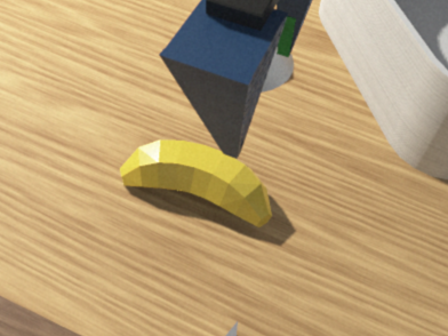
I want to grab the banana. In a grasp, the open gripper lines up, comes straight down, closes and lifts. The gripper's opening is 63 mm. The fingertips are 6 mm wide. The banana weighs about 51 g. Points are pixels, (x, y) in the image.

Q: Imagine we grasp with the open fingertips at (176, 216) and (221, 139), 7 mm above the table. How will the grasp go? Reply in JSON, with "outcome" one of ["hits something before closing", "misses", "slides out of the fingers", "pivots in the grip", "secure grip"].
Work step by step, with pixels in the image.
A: Way in: clear.
The fingers overlap it by 22 mm from their tips.
Width at the pads: 34 mm
Once gripped, the pads press on it about 5° from head-on.
Weight: about 51 g
Center of mass: (198, 175), 3 mm horizontally from the middle of where it's gripped
The pads can hold that.
Answer: {"outcome": "secure grip"}
